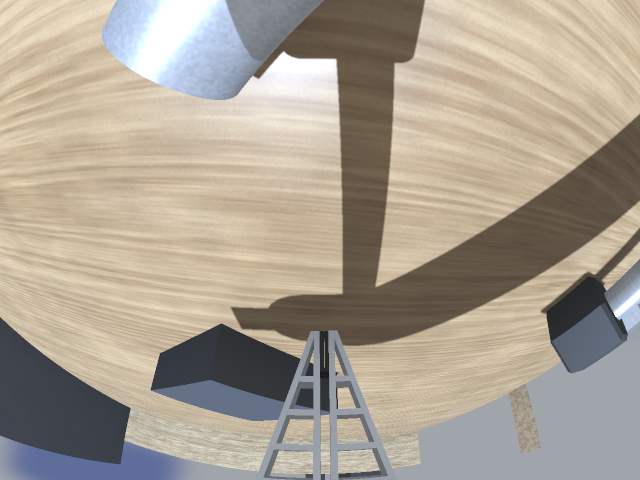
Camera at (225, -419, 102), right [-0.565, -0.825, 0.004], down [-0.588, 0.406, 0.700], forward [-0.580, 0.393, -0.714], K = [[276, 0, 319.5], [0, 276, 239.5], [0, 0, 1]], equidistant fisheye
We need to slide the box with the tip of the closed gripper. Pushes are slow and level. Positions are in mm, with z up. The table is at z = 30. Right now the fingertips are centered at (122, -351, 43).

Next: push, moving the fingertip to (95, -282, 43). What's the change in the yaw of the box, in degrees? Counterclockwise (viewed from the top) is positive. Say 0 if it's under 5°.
0

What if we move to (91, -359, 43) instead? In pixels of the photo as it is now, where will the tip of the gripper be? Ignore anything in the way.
(366, 351)
